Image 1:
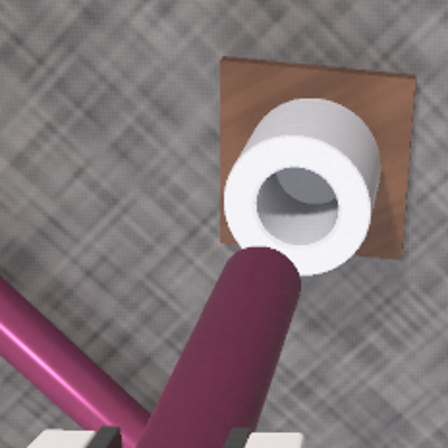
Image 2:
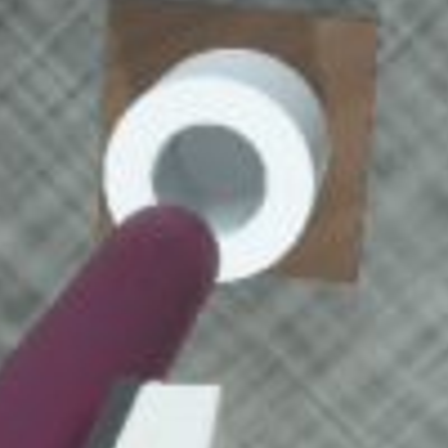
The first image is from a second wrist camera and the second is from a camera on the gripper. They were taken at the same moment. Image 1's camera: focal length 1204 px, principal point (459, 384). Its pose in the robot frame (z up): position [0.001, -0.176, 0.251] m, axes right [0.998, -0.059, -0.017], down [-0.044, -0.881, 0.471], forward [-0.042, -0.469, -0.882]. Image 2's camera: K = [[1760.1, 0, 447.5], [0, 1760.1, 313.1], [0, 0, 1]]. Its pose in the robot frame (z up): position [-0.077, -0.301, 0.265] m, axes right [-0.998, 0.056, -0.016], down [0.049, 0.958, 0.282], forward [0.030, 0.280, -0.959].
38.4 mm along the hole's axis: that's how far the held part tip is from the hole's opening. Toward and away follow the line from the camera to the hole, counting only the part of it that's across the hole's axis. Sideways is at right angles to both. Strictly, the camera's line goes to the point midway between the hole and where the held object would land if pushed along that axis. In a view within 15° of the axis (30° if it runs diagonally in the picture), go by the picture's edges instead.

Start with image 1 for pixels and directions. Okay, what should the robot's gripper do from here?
It's lined up and straight, so push it straight in.
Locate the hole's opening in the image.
(297, 208)
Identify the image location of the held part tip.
(261, 283)
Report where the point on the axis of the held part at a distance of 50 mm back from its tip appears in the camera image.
(198, 438)
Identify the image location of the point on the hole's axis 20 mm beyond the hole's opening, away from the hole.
(281, 246)
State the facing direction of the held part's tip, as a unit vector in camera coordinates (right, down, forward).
[0.02, -0.47, 0.88]
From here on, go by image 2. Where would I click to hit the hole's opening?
(208, 181)
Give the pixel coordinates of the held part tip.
(164, 258)
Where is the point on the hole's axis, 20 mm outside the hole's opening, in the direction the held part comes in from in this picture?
(184, 214)
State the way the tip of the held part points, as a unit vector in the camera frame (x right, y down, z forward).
[0.02, -0.28, 0.96]
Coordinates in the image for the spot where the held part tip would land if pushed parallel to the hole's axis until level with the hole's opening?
(212, 187)
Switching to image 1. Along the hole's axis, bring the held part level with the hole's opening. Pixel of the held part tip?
(293, 203)
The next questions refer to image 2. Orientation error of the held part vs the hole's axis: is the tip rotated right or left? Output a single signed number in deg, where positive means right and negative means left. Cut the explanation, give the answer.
0
